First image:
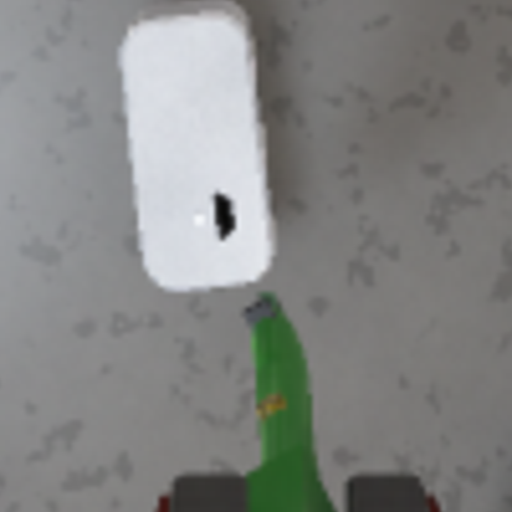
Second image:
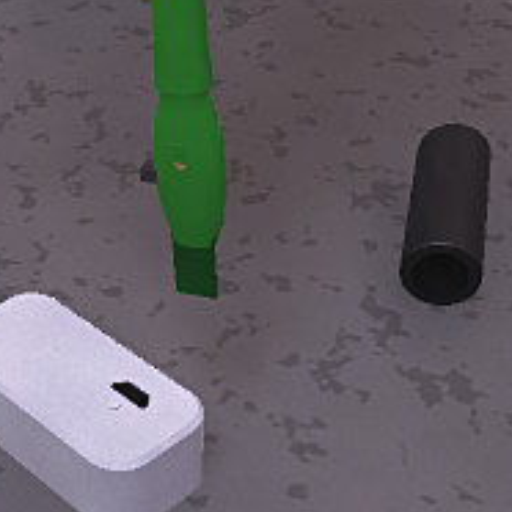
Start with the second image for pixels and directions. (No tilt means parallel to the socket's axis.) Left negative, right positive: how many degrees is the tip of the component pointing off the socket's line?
4.3°
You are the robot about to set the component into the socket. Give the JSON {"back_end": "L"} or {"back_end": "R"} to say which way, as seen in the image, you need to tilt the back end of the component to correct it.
{"back_end": "R"}
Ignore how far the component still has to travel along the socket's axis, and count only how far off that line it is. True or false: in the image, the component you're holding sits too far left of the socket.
False
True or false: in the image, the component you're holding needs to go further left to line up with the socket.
True
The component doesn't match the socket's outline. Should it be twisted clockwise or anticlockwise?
clockwise
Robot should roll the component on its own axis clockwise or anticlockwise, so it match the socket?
clockwise
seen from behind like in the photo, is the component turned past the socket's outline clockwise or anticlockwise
anticlockwise
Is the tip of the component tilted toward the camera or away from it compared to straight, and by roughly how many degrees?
Toward the camera, 6.4°
